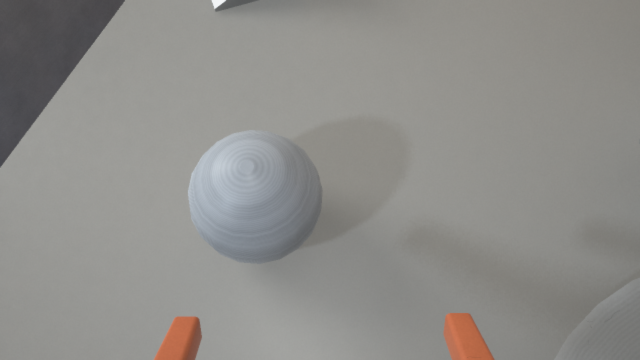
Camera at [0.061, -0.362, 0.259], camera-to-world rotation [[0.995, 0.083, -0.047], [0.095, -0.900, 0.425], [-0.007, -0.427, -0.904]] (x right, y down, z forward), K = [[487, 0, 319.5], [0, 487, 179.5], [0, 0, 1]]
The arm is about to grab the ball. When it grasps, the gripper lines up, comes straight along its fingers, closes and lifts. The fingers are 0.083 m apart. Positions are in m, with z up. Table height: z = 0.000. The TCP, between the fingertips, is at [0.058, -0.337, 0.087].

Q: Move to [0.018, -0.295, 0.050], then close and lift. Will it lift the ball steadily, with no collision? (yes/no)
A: no

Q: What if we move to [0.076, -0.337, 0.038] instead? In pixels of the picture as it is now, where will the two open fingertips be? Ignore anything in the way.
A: [269, 350] and [462, 347]

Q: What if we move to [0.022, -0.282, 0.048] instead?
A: [168, 212] and [346, 209]
